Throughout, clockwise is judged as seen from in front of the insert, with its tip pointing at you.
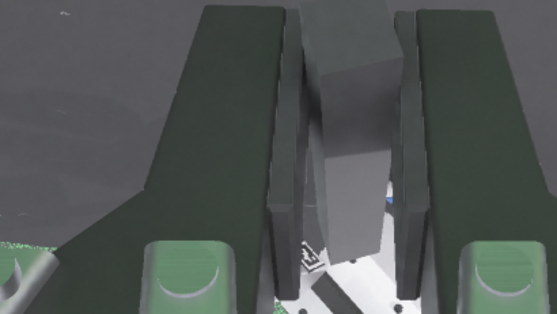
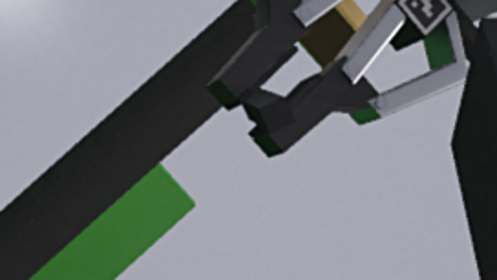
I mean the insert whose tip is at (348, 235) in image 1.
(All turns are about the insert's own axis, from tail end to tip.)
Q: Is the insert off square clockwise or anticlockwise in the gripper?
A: clockwise
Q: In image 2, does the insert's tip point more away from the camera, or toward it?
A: toward
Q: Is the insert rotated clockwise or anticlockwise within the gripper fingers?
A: clockwise
